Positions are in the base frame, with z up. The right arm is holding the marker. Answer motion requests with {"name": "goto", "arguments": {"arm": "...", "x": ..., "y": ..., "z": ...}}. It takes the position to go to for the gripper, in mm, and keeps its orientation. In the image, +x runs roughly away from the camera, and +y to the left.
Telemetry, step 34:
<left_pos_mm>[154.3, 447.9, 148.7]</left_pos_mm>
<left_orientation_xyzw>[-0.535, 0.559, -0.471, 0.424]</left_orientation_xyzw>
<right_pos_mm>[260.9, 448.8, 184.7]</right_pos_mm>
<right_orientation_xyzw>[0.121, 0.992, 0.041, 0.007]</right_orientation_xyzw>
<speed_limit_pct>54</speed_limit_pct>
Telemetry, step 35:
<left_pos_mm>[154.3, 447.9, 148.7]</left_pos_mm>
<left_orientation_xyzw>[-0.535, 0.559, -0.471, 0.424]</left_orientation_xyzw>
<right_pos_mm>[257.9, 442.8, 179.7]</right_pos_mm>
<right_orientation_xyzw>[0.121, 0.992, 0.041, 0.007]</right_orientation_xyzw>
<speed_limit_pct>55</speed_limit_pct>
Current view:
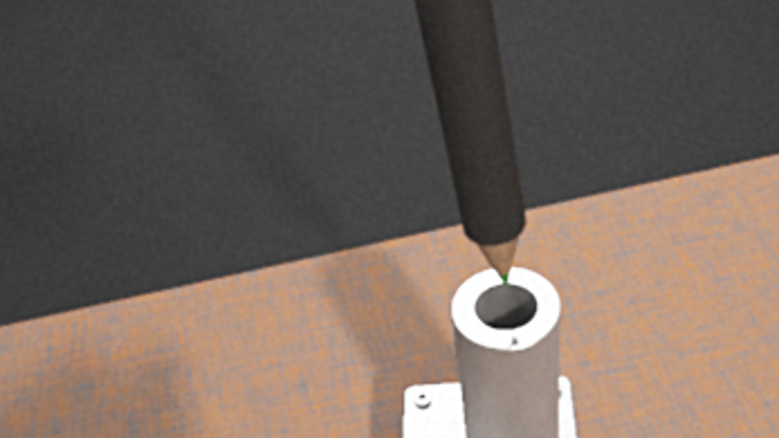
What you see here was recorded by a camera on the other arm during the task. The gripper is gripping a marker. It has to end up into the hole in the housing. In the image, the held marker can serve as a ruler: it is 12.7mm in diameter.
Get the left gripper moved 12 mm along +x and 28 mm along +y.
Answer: {"name": "goto", "arguments": {"arm": "left", "x": 166.3, "y": 475.9, "z": 148.7}}
